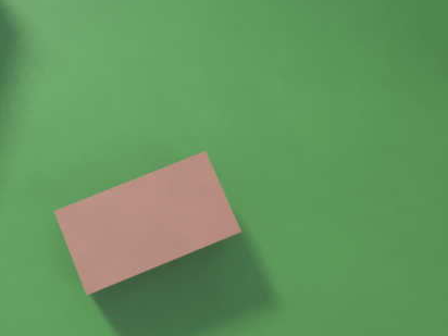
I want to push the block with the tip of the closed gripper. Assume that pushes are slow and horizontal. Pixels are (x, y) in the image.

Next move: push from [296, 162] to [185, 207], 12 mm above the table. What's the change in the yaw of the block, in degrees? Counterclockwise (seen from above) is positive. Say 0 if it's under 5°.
0
